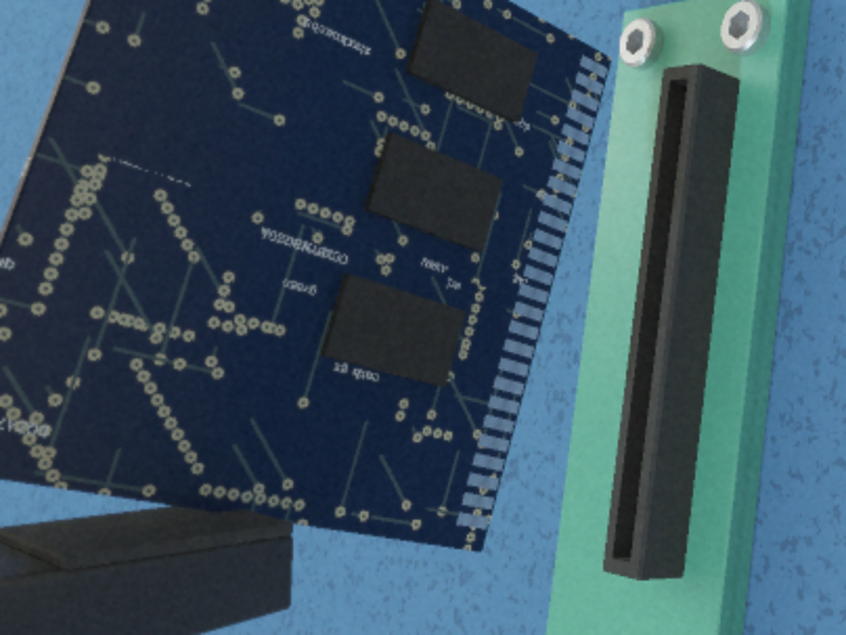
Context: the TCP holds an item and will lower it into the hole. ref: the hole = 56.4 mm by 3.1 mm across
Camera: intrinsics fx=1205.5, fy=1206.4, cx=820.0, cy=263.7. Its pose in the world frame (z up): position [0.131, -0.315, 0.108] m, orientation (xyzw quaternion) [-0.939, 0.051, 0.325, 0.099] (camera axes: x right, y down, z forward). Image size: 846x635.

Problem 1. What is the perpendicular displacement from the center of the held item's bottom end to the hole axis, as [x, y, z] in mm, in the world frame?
[0.6, -0.5, 0.0]
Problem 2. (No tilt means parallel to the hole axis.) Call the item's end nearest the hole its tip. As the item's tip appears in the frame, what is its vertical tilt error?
Tip tilted down
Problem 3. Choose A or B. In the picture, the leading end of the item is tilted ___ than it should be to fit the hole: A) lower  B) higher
A
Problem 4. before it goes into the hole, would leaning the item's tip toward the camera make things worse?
yes
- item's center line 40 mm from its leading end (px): (168, 160)
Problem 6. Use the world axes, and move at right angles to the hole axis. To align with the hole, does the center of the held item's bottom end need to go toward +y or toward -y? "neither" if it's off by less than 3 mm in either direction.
neither
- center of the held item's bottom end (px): (546, 294)
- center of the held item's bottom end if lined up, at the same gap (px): (550, 297)
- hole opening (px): (650, 314)
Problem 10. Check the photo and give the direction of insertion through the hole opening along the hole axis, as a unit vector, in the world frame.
[0.00, 0.00, -1.00]
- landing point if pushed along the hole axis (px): (647, 311)
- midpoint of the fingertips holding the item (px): (268, 174)
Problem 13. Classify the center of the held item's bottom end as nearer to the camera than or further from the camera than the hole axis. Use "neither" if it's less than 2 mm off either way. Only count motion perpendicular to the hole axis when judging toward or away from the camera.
neither
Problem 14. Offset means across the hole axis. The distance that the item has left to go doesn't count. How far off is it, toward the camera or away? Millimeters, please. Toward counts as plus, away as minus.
-1 mm
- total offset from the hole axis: 1 mm
